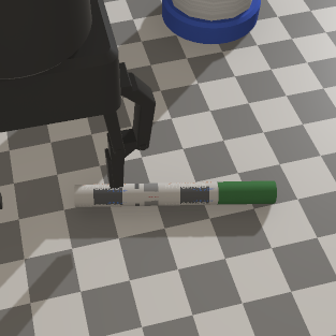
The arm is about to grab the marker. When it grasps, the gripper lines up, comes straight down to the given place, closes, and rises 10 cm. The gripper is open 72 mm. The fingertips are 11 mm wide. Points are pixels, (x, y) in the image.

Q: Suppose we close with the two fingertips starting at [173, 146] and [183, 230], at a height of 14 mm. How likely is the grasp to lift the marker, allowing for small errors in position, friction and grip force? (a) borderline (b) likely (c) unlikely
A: a
